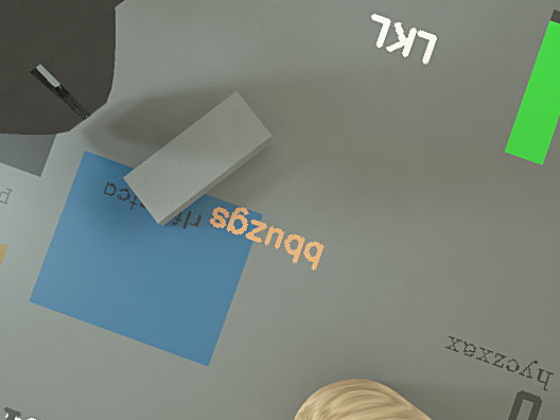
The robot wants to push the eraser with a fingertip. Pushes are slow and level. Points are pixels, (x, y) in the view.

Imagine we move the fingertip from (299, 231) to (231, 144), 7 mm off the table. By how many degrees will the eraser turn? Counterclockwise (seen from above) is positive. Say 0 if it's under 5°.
13
